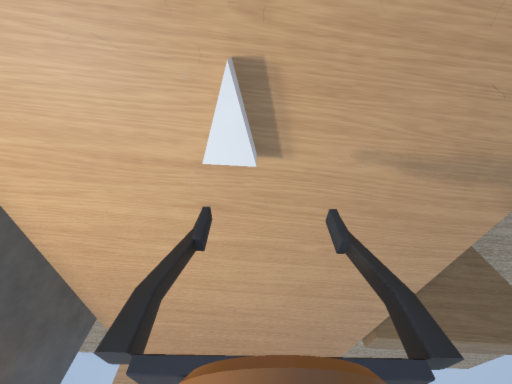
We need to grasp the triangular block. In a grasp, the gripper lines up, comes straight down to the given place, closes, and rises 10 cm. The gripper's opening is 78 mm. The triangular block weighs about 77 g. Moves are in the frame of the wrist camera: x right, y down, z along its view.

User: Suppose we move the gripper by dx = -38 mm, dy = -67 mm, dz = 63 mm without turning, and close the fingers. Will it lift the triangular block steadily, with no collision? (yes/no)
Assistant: no

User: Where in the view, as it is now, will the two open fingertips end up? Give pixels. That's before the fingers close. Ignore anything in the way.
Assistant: (186, 137) and (266, 139)
